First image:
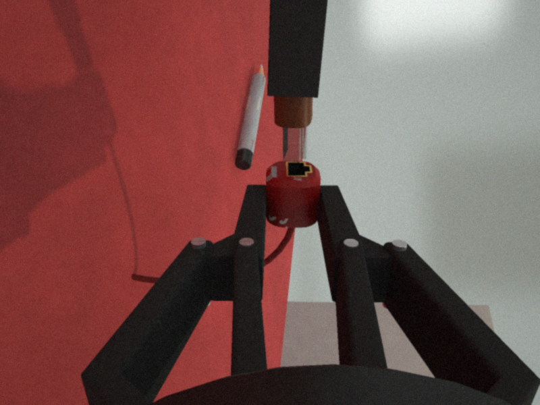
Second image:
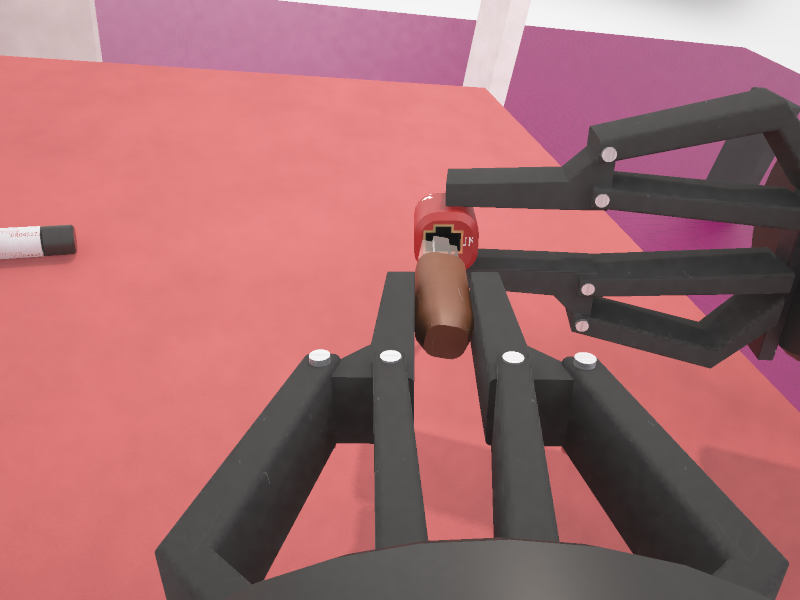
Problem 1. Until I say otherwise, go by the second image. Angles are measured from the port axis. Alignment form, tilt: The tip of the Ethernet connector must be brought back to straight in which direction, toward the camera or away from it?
The tip must be brought back 2° away from the camera.
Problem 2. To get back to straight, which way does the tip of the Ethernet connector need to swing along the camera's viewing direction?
Away from the camera
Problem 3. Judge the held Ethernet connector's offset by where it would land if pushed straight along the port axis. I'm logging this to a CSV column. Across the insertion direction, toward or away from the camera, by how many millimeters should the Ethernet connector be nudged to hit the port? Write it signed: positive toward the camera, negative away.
1.0
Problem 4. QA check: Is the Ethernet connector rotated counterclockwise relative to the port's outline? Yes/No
No
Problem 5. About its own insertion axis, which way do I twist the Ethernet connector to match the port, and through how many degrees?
Counterclockwise, through 11 degrees.
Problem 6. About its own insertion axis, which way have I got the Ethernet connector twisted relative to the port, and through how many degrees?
Clockwise, through 11 degrees.
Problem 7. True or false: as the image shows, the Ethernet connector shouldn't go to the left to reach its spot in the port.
True
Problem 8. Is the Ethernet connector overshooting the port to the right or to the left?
left
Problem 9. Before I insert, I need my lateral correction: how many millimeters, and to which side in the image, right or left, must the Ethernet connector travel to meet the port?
2.1 mm, right
